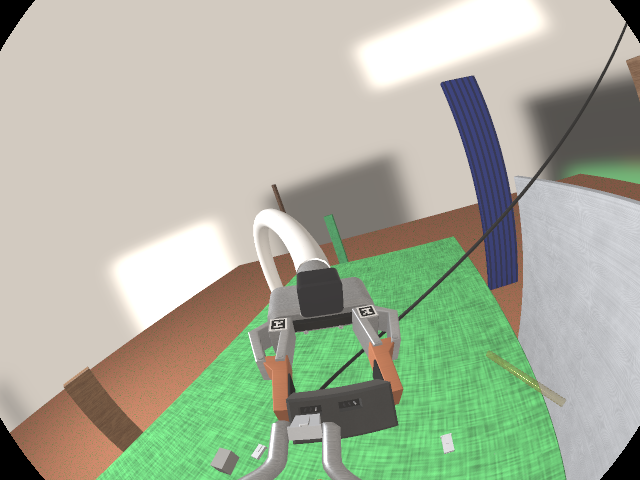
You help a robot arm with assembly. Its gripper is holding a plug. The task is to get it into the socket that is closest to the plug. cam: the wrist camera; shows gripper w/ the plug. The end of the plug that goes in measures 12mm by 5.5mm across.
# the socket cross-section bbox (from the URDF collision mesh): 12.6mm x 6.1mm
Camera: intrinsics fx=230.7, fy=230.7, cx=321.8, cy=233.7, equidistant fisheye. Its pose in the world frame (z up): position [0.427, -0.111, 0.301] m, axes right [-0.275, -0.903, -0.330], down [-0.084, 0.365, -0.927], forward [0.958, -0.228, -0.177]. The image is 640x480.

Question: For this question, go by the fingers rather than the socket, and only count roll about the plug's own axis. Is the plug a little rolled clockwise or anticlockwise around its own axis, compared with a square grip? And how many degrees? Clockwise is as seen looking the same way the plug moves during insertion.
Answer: Anticlockwise, 7 deg

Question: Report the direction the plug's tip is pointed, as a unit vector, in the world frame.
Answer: [0.77, 0.00, -0.64]

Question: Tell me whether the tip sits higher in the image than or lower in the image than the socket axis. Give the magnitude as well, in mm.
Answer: Lower, 2.3 mm

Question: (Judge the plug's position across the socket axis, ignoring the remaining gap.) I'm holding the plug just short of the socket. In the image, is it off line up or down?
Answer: down

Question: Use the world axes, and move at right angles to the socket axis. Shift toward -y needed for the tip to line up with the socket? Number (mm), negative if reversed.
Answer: 1.2

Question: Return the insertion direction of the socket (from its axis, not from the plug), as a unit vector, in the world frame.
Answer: [0.77, 0.00, -0.64]

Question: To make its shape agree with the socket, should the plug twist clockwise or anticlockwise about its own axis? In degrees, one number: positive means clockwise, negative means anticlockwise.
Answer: -1

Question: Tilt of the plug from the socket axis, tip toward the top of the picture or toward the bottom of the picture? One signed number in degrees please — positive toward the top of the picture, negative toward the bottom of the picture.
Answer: 0

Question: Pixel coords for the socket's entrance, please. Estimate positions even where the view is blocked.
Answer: (310,411)

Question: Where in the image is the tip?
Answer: (308,419)

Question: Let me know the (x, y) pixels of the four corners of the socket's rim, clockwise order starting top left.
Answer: (297,407), (320,404), (322,414), (299,417)

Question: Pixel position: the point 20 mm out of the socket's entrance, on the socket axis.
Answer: (307,419)

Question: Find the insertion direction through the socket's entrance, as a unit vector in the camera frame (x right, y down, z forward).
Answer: [0.00, 0.53, 0.85]

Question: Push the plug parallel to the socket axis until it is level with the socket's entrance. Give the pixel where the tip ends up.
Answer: (309,415)
